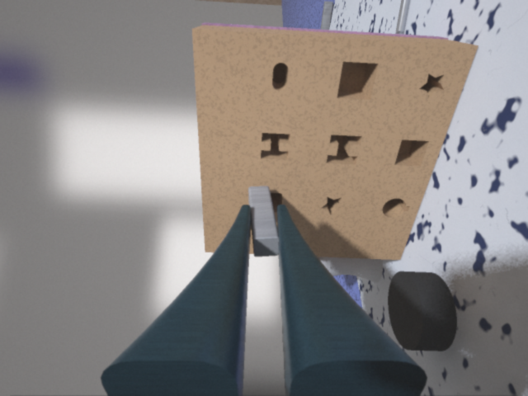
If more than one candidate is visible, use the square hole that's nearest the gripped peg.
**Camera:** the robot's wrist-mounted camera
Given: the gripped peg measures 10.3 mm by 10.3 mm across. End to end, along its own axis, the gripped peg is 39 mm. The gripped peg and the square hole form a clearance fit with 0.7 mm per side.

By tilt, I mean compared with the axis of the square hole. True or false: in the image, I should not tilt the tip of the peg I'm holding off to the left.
True
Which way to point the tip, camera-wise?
Away from the camera.
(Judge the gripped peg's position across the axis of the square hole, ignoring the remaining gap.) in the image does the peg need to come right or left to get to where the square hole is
right
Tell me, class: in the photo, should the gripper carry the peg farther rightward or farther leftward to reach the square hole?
It should carry it farther rightward.
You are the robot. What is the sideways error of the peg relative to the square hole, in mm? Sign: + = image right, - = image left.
-6.1 mm
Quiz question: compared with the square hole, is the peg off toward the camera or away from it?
Toward it
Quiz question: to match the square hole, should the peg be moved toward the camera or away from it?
Away from it
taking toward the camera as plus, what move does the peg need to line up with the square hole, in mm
-7.3 mm
